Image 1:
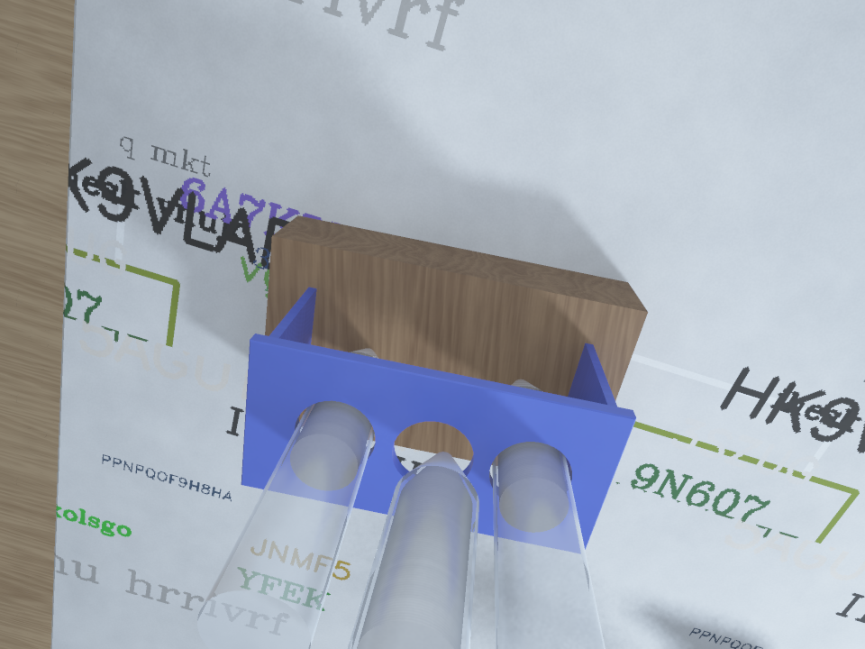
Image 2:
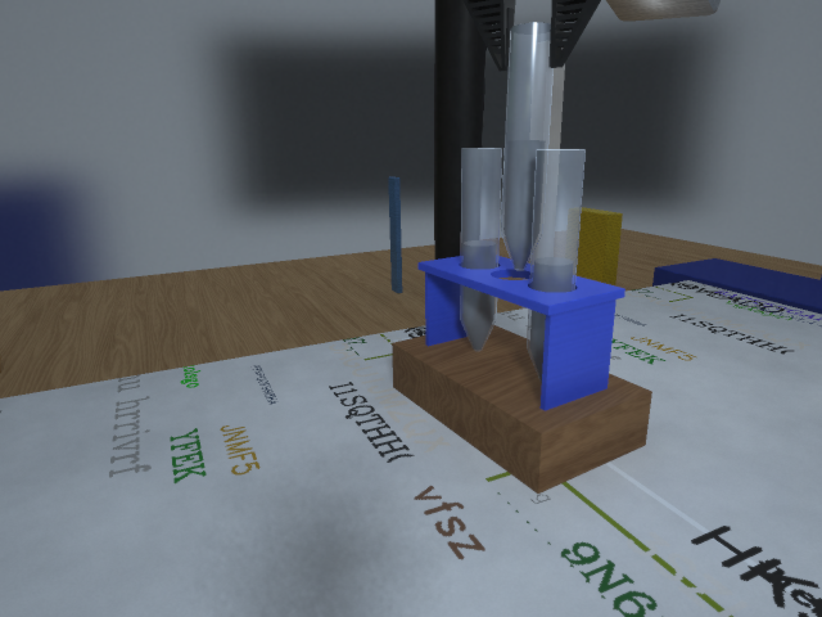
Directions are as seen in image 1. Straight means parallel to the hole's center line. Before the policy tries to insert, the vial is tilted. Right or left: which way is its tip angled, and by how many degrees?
Right, 2 degrees
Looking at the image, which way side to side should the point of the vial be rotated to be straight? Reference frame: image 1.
Left
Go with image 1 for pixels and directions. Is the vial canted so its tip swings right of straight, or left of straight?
Right
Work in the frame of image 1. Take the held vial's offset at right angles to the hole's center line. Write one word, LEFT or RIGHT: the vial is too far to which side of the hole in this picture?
RIGHT
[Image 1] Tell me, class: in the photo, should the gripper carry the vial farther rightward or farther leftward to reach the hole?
It should carry it farther leftward.
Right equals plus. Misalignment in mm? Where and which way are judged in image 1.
3.4 mm
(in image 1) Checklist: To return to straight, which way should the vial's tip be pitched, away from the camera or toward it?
The tip should be pitched 4° toward the camera.
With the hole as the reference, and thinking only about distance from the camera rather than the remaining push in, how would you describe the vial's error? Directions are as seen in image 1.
Closer to the camera than the target
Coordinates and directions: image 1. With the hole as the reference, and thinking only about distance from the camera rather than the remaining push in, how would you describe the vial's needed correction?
Further from the camera
